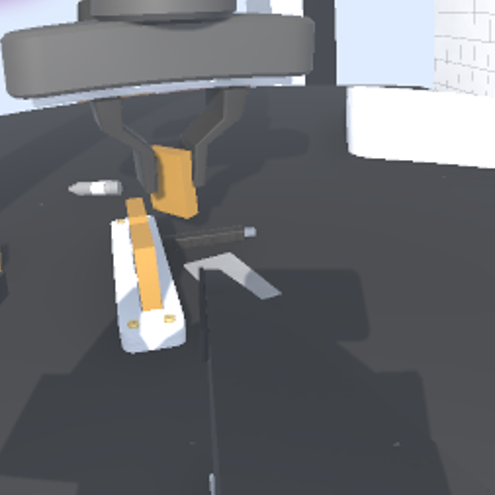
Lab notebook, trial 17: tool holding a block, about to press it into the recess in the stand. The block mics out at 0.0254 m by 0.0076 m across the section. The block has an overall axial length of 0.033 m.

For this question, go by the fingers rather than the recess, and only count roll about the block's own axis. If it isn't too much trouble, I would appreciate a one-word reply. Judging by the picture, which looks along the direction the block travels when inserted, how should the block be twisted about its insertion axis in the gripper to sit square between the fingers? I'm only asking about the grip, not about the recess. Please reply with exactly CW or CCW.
CW
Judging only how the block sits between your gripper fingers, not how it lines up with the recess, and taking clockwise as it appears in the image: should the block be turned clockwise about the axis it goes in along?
Yes
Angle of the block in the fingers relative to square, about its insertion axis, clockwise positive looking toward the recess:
-29°
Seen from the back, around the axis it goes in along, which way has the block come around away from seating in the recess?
Counterclockwise
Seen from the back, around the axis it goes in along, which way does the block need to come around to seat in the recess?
Clockwise
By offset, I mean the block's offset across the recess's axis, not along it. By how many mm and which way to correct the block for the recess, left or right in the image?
21 mm left
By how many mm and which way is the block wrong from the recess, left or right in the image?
21 mm right
